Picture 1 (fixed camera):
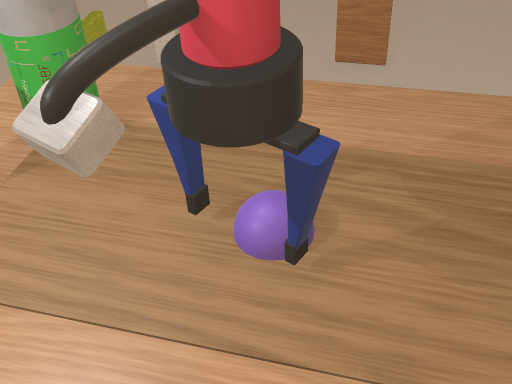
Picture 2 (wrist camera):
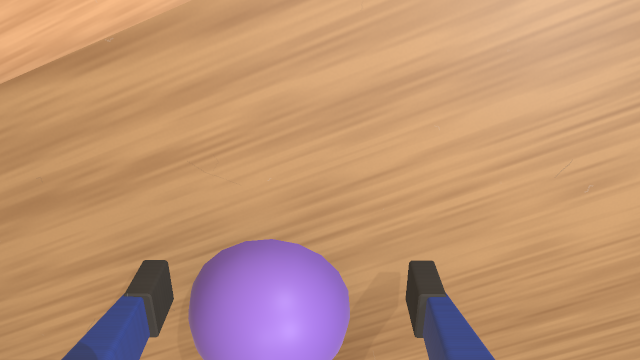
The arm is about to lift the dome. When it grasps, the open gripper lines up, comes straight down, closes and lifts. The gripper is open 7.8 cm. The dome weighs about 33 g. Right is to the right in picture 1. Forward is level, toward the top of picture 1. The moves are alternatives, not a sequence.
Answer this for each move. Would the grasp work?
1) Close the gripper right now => No
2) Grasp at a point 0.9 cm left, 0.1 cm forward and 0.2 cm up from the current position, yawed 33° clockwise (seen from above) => No
